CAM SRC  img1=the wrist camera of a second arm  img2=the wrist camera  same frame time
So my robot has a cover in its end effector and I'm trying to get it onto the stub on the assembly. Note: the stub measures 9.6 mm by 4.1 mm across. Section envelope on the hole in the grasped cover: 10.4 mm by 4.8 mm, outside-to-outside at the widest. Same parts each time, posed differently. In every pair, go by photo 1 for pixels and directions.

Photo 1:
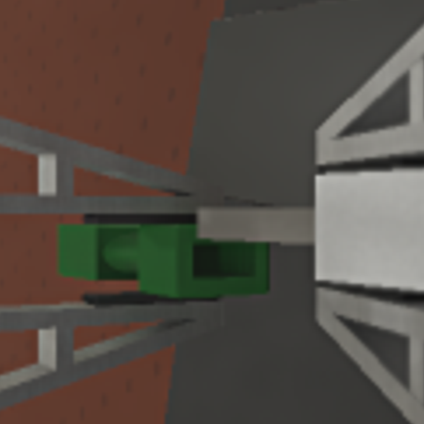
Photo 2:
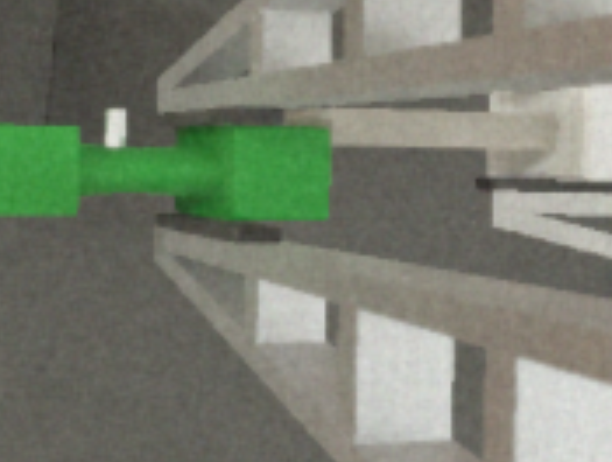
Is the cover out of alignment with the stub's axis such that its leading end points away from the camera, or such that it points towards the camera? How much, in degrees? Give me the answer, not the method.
0.0 deg
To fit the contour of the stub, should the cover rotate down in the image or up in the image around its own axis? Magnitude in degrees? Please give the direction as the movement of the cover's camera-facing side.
0.0 deg
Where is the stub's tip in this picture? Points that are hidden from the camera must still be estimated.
(223, 223)
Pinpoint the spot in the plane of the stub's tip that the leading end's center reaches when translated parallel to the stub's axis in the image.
(226, 260)
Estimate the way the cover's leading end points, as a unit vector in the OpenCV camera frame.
[0.47, 0.00, -0.88]

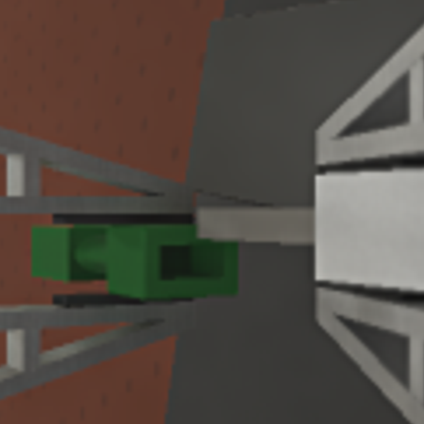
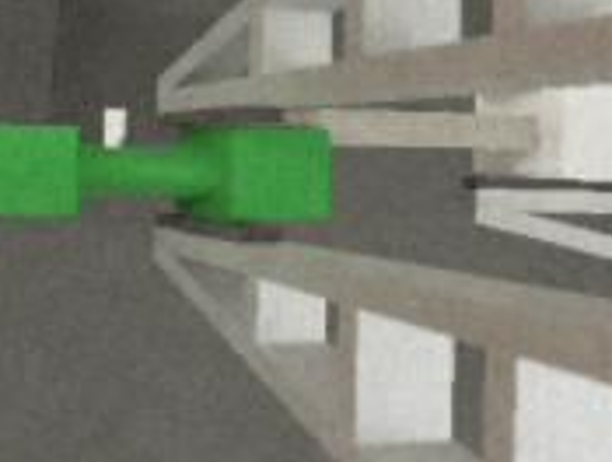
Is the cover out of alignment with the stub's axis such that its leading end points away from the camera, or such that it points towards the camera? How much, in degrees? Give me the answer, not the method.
0.0 deg
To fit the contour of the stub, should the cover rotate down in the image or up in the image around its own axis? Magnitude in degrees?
0.0 deg
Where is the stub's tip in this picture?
(223, 223)
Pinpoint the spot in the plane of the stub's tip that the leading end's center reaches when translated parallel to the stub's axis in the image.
(198, 262)
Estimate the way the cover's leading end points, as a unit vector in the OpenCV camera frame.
[0.47, 0.00, -0.88]
